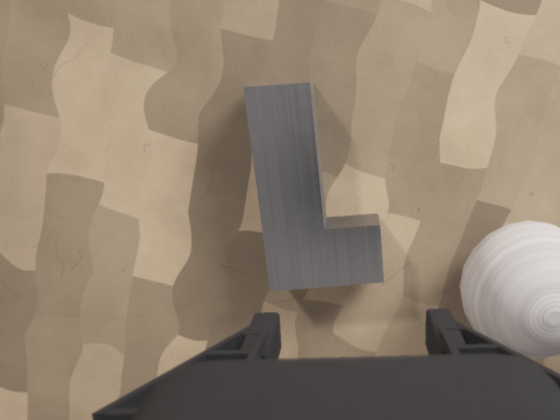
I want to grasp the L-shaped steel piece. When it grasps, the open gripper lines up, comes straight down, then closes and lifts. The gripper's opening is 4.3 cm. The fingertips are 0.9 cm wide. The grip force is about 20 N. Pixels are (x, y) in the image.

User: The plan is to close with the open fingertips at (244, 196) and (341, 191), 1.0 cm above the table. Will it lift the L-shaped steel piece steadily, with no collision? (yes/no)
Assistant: yes
